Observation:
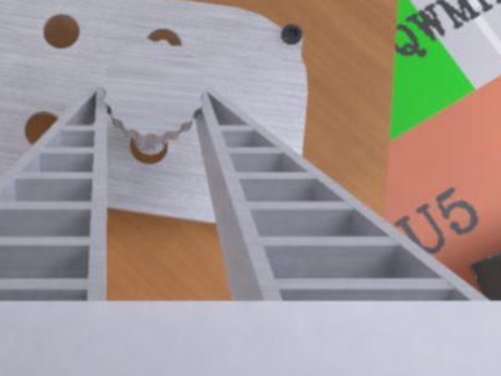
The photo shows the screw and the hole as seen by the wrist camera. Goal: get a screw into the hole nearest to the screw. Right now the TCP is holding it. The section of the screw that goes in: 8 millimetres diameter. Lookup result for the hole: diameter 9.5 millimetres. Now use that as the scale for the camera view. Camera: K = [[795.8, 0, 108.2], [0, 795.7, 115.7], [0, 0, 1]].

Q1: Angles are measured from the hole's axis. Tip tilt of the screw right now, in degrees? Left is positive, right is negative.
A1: -2°

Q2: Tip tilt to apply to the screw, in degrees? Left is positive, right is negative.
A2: +2°

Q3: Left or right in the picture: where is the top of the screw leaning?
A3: Left
